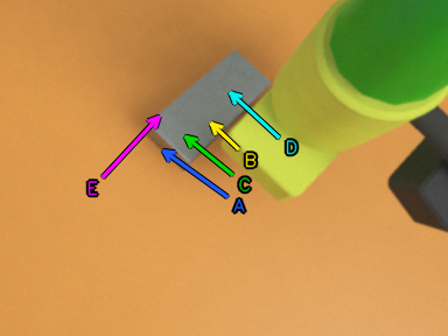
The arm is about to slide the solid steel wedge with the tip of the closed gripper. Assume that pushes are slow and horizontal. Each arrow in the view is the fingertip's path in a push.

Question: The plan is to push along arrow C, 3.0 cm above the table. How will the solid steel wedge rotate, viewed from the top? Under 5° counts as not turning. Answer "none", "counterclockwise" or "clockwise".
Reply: clockwise

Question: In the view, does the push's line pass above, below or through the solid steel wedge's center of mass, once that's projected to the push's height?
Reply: Below it

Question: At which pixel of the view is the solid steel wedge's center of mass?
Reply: (198, 117)

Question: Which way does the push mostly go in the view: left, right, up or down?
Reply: left

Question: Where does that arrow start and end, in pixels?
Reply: From (231, 174) to (186, 137)
